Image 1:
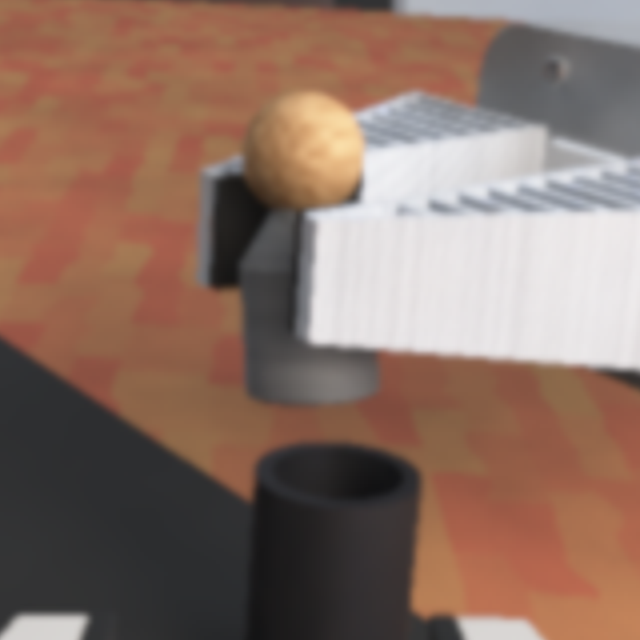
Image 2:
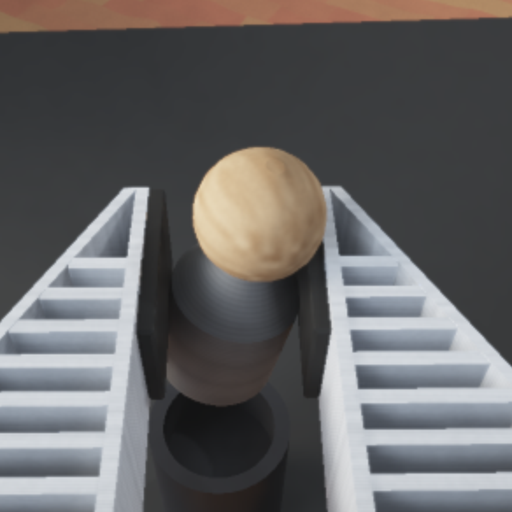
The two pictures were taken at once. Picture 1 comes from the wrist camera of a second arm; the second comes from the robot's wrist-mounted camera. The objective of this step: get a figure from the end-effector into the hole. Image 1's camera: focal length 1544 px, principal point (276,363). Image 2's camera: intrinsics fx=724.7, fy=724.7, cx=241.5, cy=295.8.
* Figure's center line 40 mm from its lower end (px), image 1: (301,113)
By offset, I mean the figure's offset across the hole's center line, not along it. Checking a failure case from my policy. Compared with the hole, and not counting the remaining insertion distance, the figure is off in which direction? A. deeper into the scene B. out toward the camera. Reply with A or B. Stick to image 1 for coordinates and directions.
B
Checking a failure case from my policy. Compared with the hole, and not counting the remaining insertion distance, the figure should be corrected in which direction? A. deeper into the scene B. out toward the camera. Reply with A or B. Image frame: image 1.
A
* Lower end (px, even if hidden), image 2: (215,355)
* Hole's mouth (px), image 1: (338,473)
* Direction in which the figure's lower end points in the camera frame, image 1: [0.04, 0.99, 0.16]
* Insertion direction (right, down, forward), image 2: [0.00, 0.61, 0.79]
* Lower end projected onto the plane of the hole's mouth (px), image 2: (217,396)
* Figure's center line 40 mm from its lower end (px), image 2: (270,183)
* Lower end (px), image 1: (312,393)
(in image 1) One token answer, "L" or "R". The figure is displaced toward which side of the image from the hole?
L
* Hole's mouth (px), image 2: (219,425)
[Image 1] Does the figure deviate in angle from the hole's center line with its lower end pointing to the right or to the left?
Right
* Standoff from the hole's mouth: 1.4 cm
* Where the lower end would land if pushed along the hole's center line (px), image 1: (306,480)
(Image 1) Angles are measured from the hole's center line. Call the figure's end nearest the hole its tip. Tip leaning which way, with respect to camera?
Toward the camera.
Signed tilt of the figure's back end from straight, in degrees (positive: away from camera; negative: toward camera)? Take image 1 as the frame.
+9°
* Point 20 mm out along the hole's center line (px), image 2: (216,364)
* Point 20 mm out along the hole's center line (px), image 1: (347,346)
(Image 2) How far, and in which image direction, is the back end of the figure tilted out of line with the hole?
11° to the right
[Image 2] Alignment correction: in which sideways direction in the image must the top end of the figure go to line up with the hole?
Left
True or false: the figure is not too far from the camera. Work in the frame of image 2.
False
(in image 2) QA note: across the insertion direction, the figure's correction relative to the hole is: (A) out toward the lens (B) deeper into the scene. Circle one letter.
A
